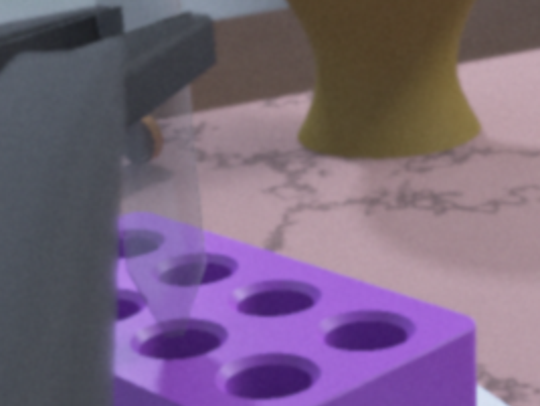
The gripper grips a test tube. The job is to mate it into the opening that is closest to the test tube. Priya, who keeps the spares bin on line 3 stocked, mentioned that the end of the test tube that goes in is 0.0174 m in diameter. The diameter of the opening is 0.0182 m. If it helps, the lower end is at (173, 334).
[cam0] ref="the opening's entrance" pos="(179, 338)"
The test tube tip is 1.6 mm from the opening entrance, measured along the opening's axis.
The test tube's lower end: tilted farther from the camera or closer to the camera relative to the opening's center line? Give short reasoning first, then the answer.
Lower end at (173, 334)
50 mm back along its center line: (149, 107)
If it were straight, that would be at (151, 113)
The difference has a component of 8.3 px farther from the camera
At about 1.28 px/mm, that's 8.3 / 1.28 = 6.5 mm
Its top leans asin(6.5 / 50) = 7° that way, so its lower end points closer to the camera
Answer: closer
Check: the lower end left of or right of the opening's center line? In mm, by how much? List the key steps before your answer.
Lower end at (173, 334), opening at (179, 338)
Gap along the axis ≈ 1.6 mm
Pushed straight in, it lands at (174, 341)
Its miss has a component of 4.9 px left
Scale that way ≈ 4.55 px/mm
Offset = 4.9 / 4.55 = 1.1 mm
Answer: left, 1.1 mm
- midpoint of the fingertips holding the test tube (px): (157, 33)
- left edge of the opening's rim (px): (138, 342)
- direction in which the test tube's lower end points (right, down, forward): [0.10, 0.96, 0.26]
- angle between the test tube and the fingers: 95°
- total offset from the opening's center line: 1.5 mm
